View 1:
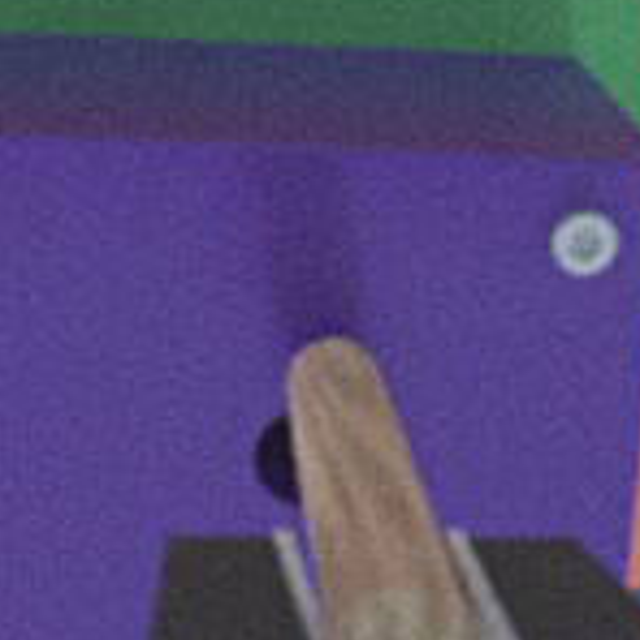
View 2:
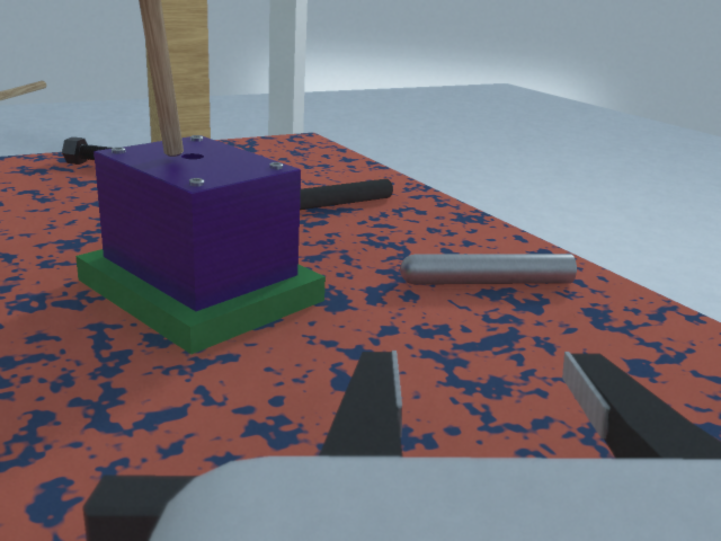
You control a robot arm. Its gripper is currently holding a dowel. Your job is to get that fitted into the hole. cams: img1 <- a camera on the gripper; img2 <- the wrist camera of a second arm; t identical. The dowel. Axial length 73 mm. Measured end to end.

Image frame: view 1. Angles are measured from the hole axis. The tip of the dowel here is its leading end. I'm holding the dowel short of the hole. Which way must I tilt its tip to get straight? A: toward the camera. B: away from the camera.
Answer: A
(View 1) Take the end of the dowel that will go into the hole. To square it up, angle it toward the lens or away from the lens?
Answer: Toward the lens
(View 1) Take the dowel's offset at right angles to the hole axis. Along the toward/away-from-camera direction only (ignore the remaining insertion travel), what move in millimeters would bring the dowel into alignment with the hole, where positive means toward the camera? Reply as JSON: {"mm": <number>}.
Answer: {"mm": -5}
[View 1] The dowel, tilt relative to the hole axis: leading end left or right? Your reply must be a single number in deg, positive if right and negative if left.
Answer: 0
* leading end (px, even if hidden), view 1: (332, 382)
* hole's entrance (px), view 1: (306, 458)
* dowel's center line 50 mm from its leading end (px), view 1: (375, 544)
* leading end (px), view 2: (174, 154)
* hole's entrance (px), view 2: (192, 156)
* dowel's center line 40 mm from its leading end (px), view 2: (153, 23)
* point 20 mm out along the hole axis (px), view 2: (190, 93)
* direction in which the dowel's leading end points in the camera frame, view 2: [0.00, 0.84, 0.54]
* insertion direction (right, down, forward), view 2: [-0.06, 0.91, 0.40]
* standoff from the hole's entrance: 1 mm
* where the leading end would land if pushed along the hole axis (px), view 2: (174, 158)
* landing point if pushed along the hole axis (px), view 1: (330, 375)
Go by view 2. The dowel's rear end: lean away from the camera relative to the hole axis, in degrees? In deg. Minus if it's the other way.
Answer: -8
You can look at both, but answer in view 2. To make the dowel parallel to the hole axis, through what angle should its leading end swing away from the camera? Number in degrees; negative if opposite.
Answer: -8
